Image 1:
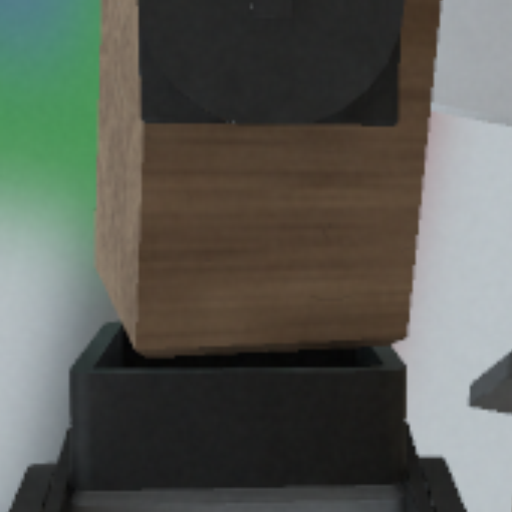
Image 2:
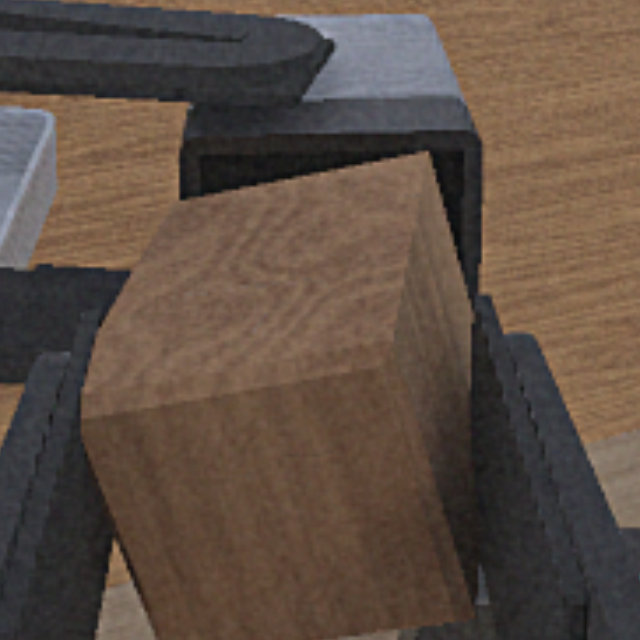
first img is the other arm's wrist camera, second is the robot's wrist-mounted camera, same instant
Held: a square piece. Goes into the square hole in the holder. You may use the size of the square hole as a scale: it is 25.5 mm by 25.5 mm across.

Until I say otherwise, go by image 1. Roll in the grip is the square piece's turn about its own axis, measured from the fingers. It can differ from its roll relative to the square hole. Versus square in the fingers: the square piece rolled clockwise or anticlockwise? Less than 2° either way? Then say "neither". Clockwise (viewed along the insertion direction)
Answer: anticlockwise
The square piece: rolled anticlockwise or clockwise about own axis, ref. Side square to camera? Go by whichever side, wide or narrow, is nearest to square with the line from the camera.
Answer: anticlockwise
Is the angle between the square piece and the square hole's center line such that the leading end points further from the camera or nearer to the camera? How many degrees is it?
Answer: further, 11°
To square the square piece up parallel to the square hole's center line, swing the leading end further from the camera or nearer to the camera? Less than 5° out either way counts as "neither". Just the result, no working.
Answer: nearer
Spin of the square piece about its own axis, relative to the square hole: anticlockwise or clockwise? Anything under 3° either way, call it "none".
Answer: anticlockwise
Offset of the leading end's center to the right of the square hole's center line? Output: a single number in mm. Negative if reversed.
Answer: 0.0
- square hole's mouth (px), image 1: [240, 342]
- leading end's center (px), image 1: [240, 310]
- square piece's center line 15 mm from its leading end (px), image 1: [249, 161]
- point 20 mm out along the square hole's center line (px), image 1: [240, 139]
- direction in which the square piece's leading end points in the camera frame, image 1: [-0.09, 0.96, 0.26]
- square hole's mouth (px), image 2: [334, 271]
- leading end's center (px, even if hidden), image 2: [336, 286]
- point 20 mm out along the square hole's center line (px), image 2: [343, 375]
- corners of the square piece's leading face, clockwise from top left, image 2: [191, 205], [420, 160], [476, 364], [259, 402]
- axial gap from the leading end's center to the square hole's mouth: 3.2 mm
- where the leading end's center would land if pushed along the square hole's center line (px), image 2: [335, 271]
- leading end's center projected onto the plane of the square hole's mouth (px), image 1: [240, 342]
